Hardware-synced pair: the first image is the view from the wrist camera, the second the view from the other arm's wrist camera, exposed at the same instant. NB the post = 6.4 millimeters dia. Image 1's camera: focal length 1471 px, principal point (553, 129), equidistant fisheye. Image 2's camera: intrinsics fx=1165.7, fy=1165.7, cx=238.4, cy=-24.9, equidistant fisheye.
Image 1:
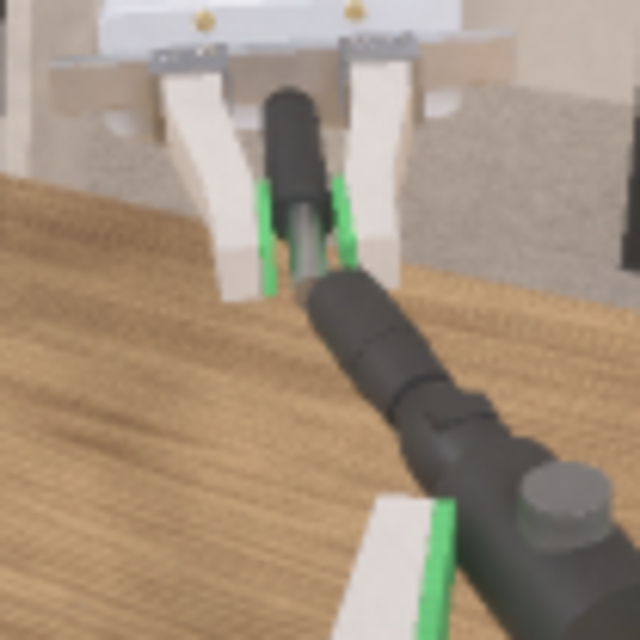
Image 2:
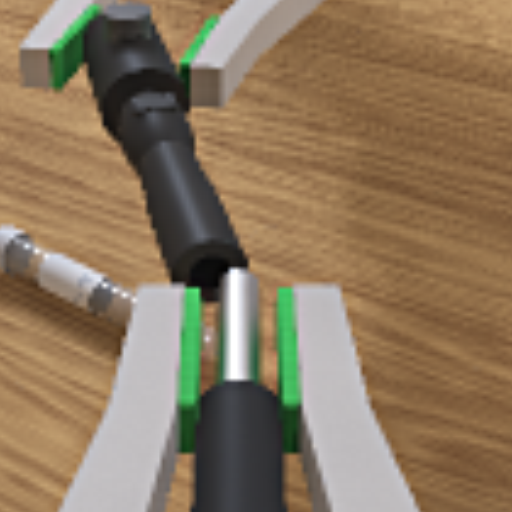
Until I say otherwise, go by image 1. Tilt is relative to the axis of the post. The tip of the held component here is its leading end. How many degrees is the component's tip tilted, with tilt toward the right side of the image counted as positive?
-14°
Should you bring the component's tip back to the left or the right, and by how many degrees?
The right, 14°
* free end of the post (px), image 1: (313, 294)
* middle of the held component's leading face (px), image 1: (343, 302)
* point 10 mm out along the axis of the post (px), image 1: (317, 324)
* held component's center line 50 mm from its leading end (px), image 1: (471, 466)
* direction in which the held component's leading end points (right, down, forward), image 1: [-0.45, -0.33, 0.83]
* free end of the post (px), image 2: (238, 286)
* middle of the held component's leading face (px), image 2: (210, 273)
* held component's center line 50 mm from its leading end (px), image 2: (152, 127)
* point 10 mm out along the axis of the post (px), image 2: (238, 250)
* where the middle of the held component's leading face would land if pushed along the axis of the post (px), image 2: (209, 286)
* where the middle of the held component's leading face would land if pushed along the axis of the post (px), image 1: (341, 292)
